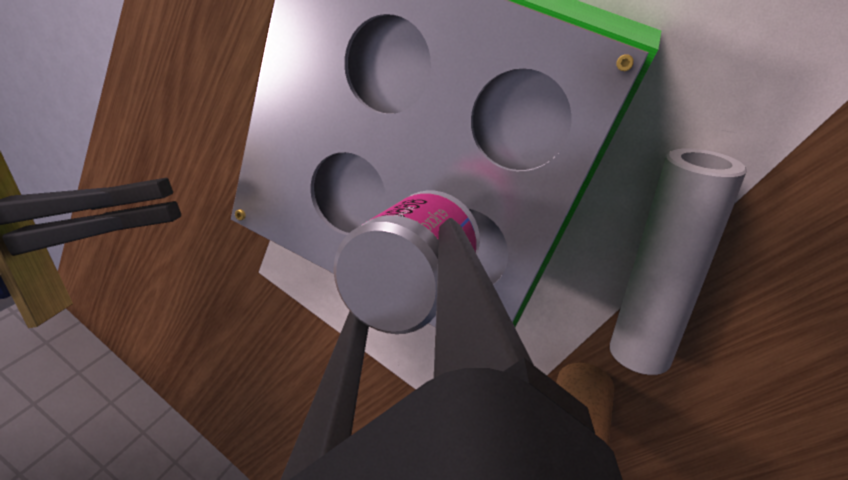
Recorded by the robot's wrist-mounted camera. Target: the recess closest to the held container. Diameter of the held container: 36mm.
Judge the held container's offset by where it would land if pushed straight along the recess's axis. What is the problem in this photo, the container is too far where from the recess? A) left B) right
A
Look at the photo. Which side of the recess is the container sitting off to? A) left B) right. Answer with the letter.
A
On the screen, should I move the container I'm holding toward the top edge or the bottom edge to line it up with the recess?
bottom
